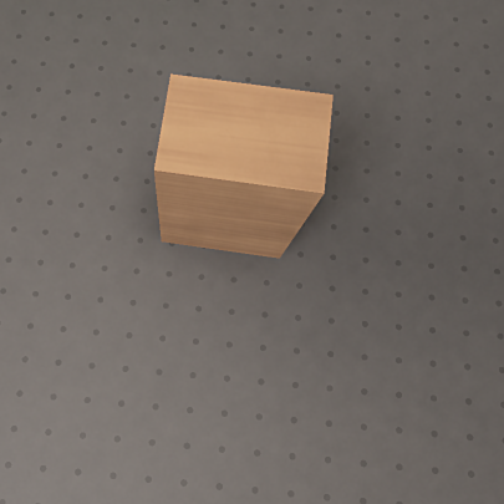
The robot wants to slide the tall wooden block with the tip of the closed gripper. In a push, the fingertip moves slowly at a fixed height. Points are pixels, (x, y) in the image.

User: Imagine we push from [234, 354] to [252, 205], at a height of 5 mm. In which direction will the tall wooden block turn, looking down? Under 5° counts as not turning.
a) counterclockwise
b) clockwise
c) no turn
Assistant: a
